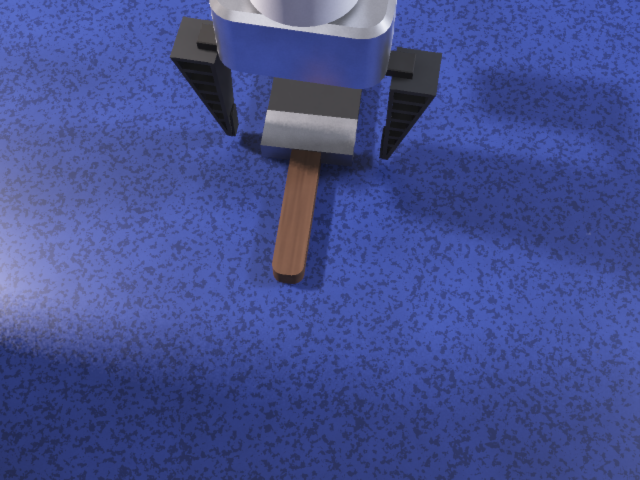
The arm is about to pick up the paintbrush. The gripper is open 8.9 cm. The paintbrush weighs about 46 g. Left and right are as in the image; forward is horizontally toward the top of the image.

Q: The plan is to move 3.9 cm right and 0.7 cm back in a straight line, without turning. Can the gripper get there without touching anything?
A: No
